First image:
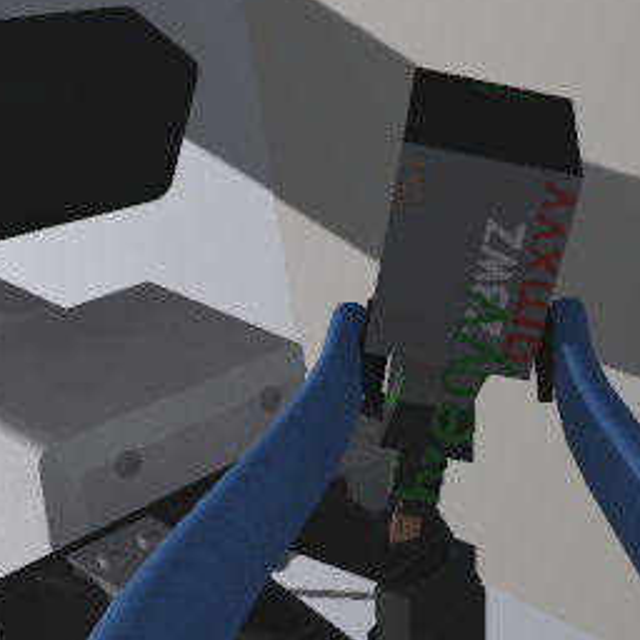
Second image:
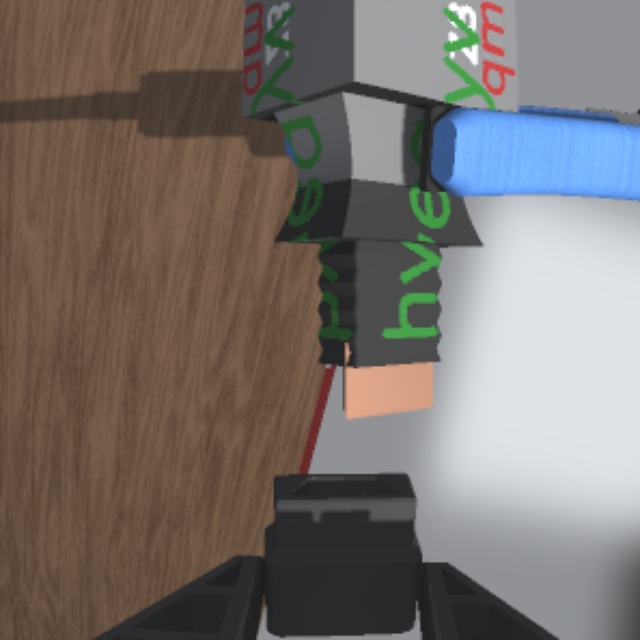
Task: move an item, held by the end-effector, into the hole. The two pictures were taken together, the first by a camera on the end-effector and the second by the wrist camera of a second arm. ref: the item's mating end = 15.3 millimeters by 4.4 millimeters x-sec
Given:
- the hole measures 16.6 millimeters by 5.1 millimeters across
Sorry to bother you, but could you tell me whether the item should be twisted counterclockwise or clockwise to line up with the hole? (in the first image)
Clockwise
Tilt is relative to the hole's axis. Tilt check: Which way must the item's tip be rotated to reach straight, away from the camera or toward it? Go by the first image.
The tip must be rotated 9° toward the camera.
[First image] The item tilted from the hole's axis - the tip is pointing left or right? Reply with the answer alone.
left
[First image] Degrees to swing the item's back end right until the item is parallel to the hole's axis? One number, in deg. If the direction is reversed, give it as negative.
-12
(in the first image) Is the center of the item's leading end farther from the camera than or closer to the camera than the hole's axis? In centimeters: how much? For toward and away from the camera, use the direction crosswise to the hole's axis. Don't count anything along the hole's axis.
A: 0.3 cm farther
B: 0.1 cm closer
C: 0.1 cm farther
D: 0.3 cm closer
D
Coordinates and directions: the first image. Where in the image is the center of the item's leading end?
(405, 517)
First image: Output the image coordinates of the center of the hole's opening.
(426, 564)
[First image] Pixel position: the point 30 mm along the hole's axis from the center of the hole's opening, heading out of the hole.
(419, 406)
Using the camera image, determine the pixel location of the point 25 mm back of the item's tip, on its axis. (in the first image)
(433, 392)
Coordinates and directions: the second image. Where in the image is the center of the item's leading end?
(380, 411)
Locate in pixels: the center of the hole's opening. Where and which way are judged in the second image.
(344, 486)
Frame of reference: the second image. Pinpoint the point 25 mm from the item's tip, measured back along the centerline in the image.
(381, 221)
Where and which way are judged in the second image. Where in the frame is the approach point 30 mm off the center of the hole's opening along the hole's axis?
(352, 273)
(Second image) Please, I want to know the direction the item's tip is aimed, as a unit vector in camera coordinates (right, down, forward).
[0.00, 0.98, 0.18]
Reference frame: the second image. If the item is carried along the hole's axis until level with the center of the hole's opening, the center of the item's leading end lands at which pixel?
(375, 487)
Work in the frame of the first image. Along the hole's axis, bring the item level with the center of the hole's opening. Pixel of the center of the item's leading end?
(408, 576)
